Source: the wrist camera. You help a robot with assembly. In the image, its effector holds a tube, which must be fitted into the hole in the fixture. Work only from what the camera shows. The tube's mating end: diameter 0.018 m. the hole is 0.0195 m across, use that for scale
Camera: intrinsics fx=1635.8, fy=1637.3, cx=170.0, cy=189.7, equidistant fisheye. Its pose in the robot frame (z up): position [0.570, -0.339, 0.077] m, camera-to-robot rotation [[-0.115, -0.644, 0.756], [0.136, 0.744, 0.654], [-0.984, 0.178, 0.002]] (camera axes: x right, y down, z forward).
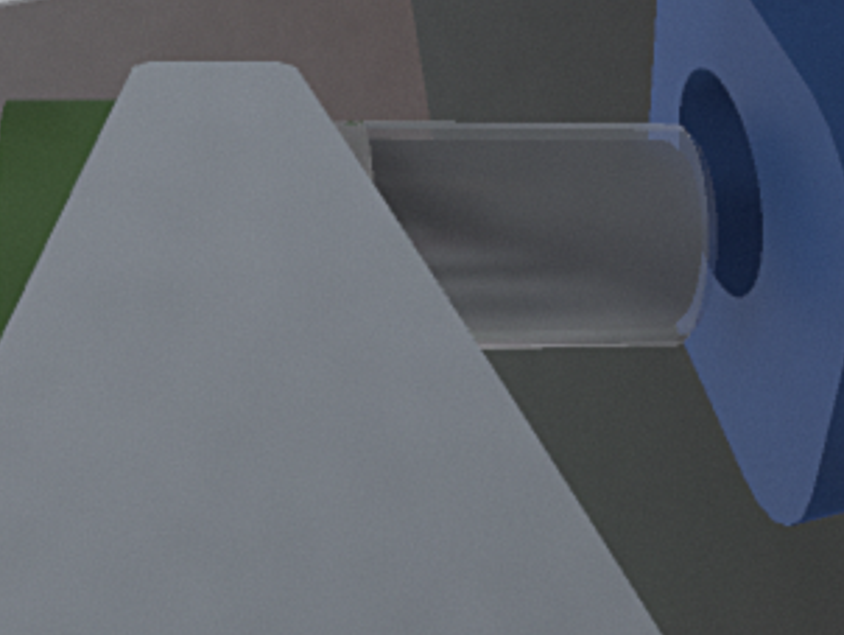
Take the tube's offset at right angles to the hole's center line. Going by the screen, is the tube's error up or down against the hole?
The error is down on the screen.

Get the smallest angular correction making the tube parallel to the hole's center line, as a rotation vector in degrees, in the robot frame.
[-8, -7, 0]
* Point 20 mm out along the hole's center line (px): [490, 226]
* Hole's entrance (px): [718, 183]
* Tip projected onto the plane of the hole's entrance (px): [735, 224]

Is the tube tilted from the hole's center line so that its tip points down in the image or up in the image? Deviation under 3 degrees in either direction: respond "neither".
Down

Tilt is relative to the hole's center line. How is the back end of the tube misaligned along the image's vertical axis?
Tilted up

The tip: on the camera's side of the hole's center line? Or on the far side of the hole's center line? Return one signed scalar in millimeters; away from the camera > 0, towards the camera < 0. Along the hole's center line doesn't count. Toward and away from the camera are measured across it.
-2

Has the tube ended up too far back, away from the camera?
No
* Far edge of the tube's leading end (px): [656, 238]

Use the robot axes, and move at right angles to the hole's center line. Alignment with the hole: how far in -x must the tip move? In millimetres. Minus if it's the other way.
-4
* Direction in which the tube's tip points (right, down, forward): [1.00, 0.00, 0.00]

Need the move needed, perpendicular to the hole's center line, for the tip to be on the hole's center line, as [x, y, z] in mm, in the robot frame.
[4.2, -0.9, 0.0]
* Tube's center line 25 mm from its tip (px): [383, 235]
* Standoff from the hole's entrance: 5 mm
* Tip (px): [685, 234]
